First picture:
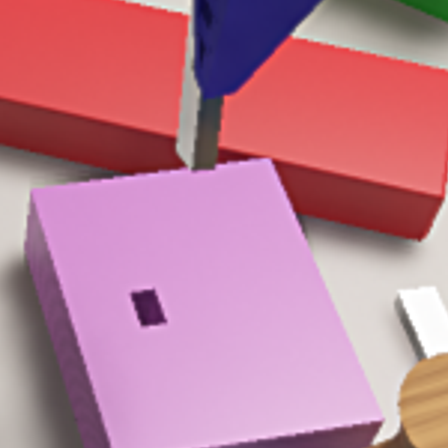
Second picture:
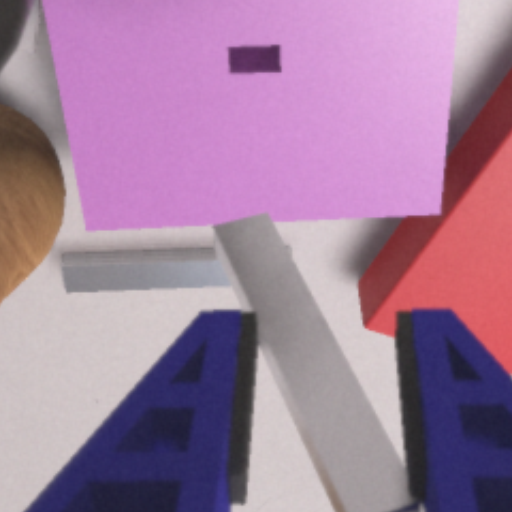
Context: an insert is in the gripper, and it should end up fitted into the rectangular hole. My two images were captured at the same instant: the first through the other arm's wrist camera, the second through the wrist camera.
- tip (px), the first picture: (195, 162)
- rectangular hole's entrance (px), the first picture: (148, 307)
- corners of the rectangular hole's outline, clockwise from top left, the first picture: (128, 292), (155, 288), (167, 323), (141, 327)
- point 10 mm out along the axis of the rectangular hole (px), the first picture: (156, 274)
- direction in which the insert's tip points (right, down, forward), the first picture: [0.02, 0.77, 0.64]
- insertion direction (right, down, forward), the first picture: [-0.03, 0.54, 0.84]
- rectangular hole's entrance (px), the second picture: (254, 59)
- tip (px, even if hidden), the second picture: (239, 228)
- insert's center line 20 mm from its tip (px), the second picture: (289, 329)
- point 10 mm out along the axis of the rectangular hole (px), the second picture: (255, 91)
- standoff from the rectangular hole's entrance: 42.6 mm
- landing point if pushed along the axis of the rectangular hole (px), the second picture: (238, 64)
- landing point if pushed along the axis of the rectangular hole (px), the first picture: (156, 318)

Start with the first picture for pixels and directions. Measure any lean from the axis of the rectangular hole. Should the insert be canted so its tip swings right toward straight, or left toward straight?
Left

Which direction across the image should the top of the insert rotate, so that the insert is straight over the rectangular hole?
Right

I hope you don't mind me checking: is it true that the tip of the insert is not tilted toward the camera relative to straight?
No

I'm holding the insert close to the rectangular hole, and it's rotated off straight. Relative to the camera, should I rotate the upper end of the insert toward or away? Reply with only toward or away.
toward

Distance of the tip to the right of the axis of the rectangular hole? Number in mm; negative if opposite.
2.0

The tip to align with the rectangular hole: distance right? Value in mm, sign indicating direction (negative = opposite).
-2.0

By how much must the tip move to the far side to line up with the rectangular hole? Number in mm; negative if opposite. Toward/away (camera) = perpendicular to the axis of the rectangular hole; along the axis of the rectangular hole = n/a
2.1
